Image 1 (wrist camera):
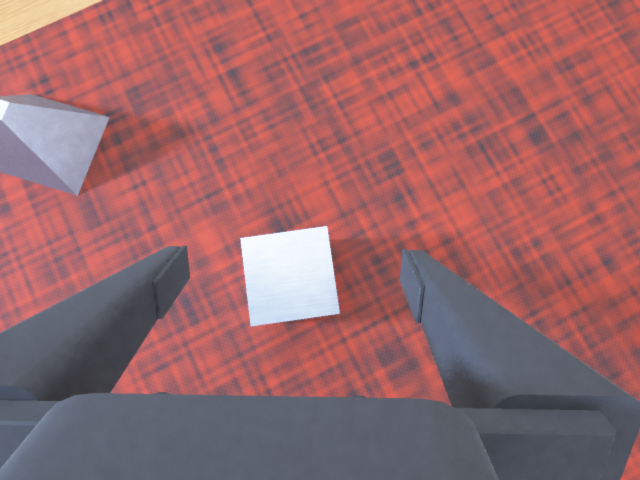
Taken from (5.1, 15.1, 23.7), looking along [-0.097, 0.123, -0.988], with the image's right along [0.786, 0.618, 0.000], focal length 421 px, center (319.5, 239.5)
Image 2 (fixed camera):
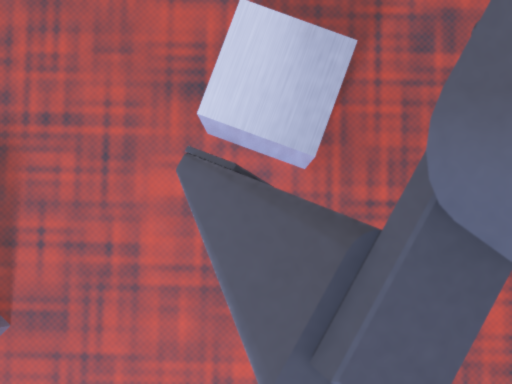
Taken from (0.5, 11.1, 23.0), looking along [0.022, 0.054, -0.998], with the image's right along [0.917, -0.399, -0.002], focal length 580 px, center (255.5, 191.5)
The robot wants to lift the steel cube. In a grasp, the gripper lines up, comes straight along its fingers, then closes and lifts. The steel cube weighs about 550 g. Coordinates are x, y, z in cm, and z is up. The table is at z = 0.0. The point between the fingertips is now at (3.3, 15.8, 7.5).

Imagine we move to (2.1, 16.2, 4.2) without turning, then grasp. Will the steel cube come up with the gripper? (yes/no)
yes
